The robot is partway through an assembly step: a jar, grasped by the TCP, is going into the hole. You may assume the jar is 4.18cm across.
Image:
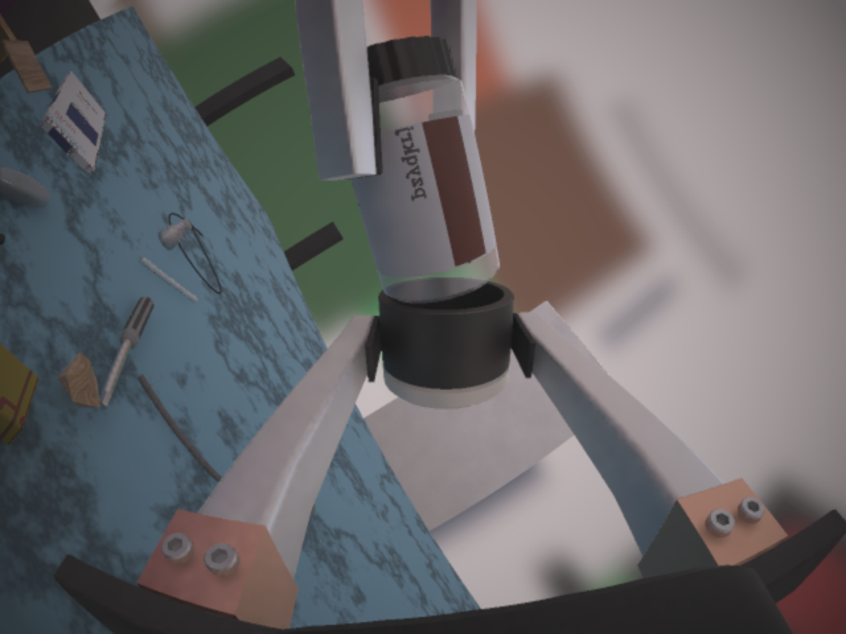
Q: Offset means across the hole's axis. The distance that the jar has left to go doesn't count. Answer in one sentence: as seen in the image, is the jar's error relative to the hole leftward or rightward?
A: Its error is leftward.
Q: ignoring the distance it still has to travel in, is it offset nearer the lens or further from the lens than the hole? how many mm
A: nearer the lens, 5.7 mm
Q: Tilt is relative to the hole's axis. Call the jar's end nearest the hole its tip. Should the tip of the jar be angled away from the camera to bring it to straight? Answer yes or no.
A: no
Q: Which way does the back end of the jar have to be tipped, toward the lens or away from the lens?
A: Away from the lens
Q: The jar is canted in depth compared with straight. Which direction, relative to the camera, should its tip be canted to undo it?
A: Toward the camera
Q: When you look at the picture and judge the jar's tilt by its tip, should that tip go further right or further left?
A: The tip should go further left.
